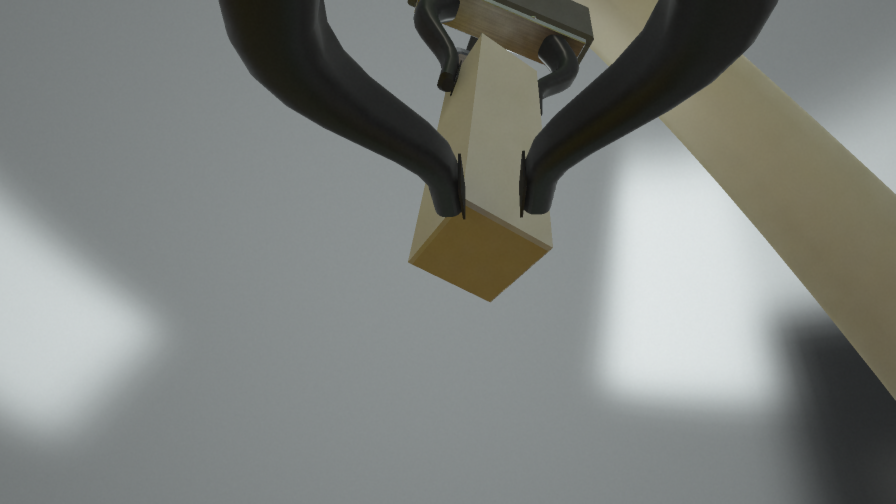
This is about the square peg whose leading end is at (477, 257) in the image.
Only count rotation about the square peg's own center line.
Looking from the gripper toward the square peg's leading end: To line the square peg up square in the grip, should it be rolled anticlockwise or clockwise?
Clockwise
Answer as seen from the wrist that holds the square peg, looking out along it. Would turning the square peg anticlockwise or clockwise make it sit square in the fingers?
Clockwise
